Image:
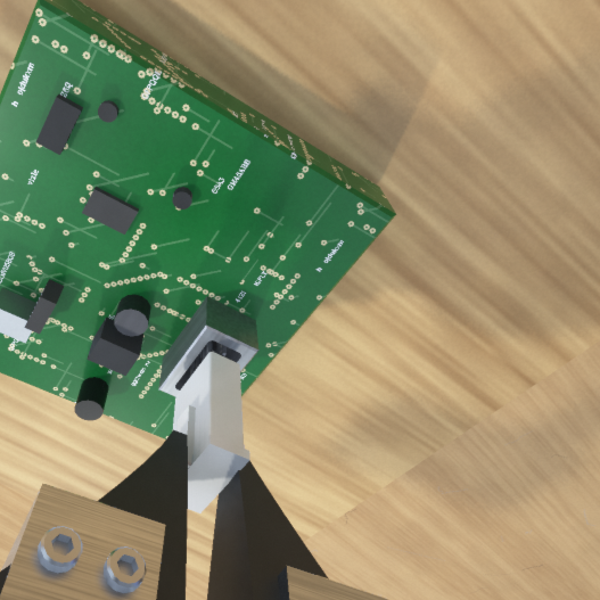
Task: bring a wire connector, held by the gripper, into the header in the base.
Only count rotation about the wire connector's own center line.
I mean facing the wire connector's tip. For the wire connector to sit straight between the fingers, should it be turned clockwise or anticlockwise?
Clockwise
